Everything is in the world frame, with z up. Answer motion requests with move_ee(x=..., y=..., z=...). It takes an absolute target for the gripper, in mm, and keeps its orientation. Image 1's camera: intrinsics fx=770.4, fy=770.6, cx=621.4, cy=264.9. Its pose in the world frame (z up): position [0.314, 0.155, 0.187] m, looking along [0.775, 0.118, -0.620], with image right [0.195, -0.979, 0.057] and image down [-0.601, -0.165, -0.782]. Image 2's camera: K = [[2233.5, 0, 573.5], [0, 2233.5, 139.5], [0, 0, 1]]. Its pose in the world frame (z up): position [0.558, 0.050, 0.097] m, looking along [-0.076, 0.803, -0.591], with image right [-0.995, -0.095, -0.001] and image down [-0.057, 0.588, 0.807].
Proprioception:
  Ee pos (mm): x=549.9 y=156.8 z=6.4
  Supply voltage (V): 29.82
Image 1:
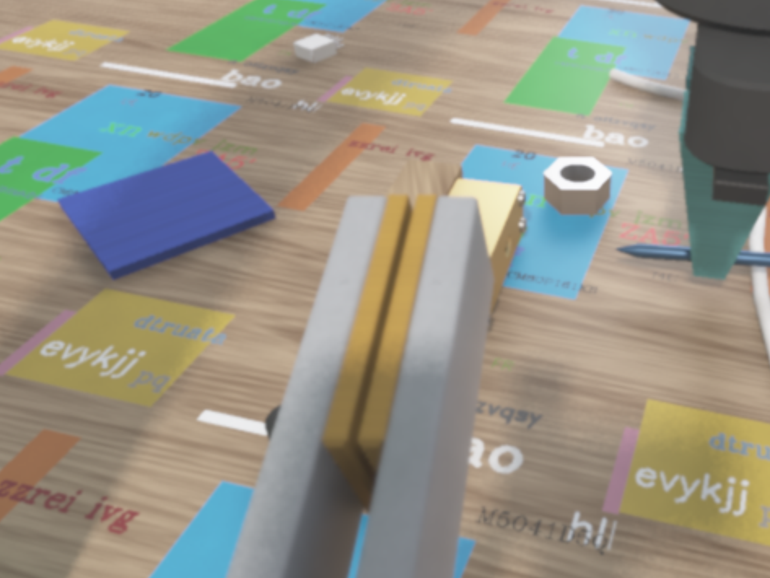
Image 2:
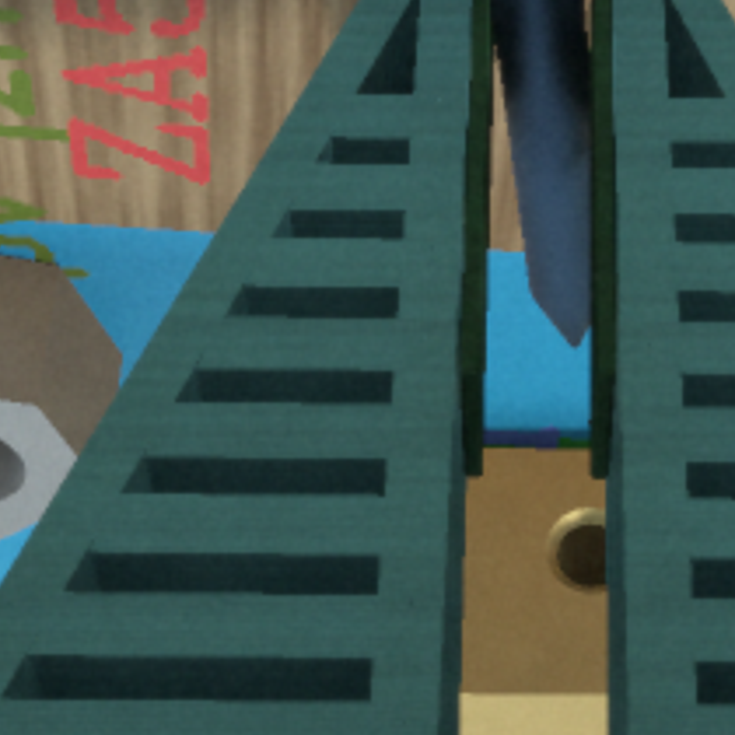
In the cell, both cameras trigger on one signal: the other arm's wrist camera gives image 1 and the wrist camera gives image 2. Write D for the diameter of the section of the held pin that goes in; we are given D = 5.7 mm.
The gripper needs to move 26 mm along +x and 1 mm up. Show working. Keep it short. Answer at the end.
Now at x=549.9 y=156.8 z=6.4
Move by x=26.0 y=0.0 z=1.0
x: 549.9 + 26.0 = 575.9
y: 156.8 + 0.0 = 156.8
z: 6.4 + 1.0 = 7.4
Answer: move_ee(x=575.9, y=156.8, z=7.4)
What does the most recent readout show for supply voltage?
29.82 V
